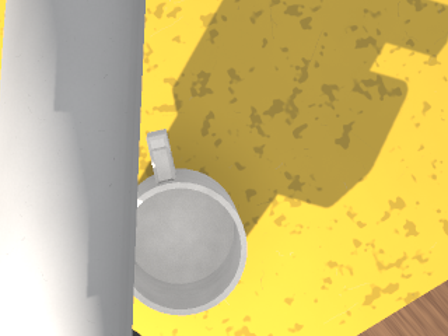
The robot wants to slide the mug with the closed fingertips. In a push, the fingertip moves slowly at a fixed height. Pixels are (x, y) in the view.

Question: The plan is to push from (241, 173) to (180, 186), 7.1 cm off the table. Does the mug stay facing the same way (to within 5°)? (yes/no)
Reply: no
